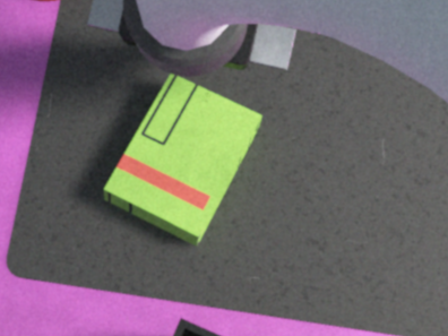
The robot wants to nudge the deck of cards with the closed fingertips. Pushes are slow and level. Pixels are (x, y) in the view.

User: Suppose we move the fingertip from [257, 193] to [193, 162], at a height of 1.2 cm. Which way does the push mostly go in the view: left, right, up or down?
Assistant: left

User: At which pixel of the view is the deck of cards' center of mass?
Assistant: [183, 157]

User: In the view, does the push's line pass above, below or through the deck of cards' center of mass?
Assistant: Through it

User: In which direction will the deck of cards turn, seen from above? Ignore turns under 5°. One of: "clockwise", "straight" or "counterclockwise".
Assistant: straight
